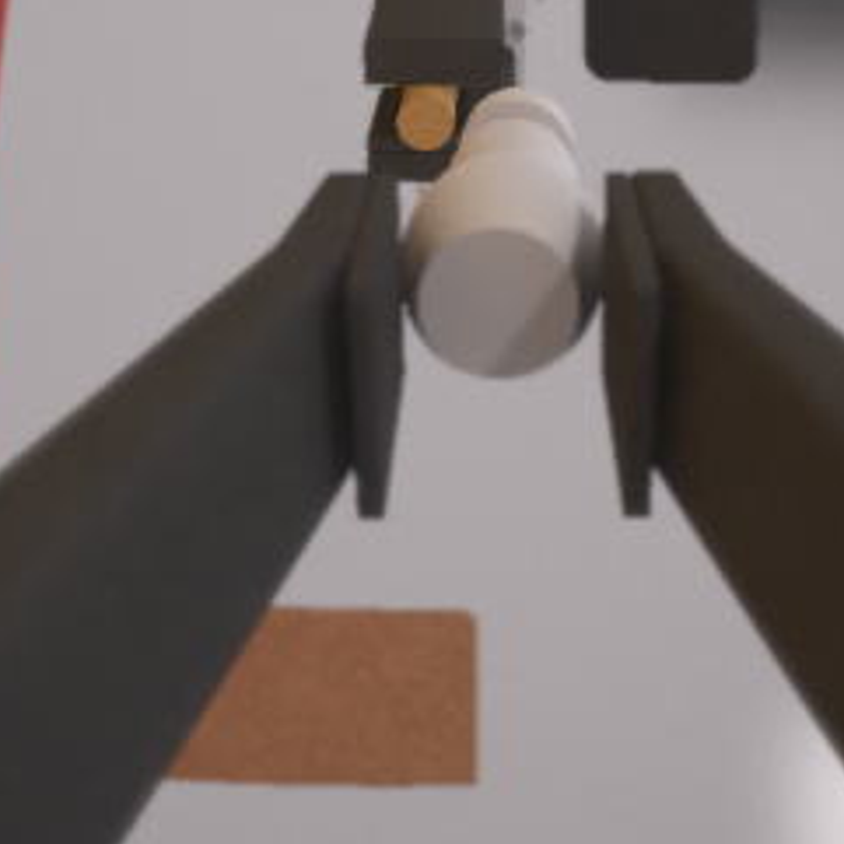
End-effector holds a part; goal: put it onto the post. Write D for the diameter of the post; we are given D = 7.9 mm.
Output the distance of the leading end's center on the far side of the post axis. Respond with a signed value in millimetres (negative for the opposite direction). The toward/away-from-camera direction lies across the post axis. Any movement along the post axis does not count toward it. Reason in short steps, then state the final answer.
Leading end at [517, 141], post at [425, 123]
Gap along the axis ≈ 8.3 mm
Pushed straight on, it lands at [516, 121]
Its miss has a component of 7.9 px nearer to the camera
Scale that way ≈ 6.75 px/mm
Offset = 7.9 / 6.75 = 1.2 mm
Final answer: -1.2
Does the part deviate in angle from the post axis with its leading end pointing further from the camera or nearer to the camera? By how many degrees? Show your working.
If it were straight, the part would be seen about 19° from end-on
It's seen about 12° from end-on
Its back end leans 19 - 12 = 7° nearer to the camera, so its leading end points further from the camera
Final answer: 7 degrees further
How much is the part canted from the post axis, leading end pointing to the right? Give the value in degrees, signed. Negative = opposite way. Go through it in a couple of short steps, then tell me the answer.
Leading end at [517, 141]
50 mm back along its center line: [505, 242]
If it were straight, that would be at [524, 305]
The difference has a component of 23.4 px to the left
At about 10.14 px/mm, that's 23.4 / 10.14 = 2.3 mm
Its back end leans asin(2.3 / 50) = 3° that way, so its leading end points to the right
Final answer: +3
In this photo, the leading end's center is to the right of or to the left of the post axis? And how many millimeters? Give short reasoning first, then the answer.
Leading end at [517, 141], post at [425, 123]
Gap along the axis ≈ 8.3 mm
Pushed straight on, it lands at [516, 121]
Its miss has a component of 91.2 px to the right
Scale that way ≈ 7.13 px/mm
Offset = 91.2 / 7.13 = 12.8 mm
Final answer: 12.8 mm right
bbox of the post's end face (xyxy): [397, 97, 453, 149]
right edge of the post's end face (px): [453, 125]
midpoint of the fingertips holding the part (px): [502, 275]
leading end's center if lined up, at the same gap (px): [422, 143]
